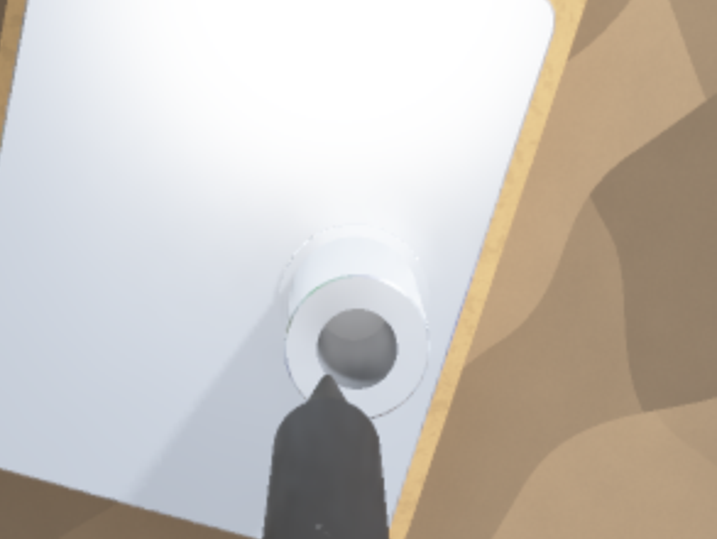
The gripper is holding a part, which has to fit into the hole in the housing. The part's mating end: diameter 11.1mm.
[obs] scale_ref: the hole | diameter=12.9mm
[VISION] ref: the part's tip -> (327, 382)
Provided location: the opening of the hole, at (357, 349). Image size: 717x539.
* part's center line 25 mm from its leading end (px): (326, 428)
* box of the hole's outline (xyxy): [316, 308, 397, 389]
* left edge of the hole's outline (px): (316, 349)
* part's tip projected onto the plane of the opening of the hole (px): (327, 365)
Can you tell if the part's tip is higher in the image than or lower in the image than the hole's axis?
lower
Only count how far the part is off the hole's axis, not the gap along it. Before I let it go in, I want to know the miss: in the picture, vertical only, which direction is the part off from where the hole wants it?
Down
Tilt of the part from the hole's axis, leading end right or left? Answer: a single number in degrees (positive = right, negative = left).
0
